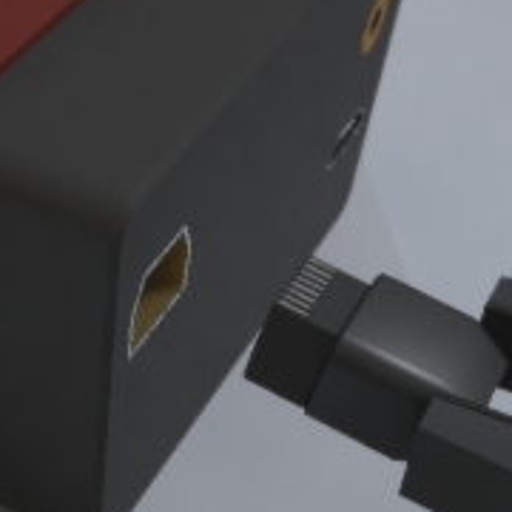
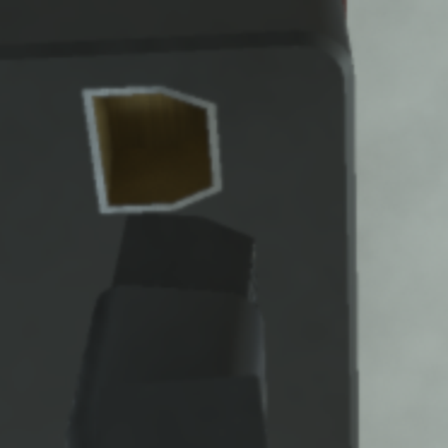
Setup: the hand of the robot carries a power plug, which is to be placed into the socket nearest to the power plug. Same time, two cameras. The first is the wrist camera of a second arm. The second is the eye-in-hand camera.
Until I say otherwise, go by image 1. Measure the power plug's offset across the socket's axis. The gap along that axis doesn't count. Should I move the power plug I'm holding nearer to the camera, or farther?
I should move it farther.
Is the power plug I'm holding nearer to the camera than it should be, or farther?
It's nearer than it should be.
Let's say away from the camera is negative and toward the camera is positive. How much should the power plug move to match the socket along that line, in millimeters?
-3.0 mm
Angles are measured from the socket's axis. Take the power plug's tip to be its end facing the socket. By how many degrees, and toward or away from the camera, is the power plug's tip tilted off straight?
4.8 degrees, toward the camera.
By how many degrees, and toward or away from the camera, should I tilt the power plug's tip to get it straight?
4.8 degrees, away from the camera.
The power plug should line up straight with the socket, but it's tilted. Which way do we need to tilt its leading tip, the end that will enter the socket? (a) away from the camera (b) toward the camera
a
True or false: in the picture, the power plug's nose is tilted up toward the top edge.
True
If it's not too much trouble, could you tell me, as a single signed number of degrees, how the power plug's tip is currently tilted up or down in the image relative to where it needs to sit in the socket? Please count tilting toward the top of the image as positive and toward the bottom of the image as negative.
+4.8°
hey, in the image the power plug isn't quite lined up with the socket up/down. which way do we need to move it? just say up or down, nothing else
down
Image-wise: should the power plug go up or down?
Down
